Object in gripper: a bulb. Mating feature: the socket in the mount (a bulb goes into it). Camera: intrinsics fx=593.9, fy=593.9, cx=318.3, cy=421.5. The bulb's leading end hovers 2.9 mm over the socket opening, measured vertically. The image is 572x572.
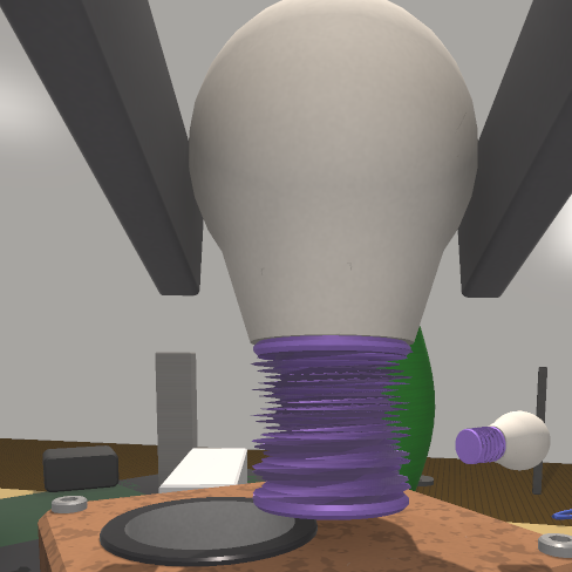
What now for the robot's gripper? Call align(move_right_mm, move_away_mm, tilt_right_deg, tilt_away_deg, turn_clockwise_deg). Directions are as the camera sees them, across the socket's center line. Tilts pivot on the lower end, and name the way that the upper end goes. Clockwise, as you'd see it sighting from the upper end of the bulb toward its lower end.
align(-19.2, 1.6, 0, -5, 0)
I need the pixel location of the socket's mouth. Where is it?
(211, 522)
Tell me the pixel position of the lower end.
(331, 505)
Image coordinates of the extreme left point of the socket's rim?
(127, 523)
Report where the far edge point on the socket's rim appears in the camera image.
(219, 501)
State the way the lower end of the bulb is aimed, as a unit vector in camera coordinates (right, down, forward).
[0.00, 1.00, 0.04]
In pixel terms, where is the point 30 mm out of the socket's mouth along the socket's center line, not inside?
(208, 335)
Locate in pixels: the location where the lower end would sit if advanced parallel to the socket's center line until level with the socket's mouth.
(330, 522)
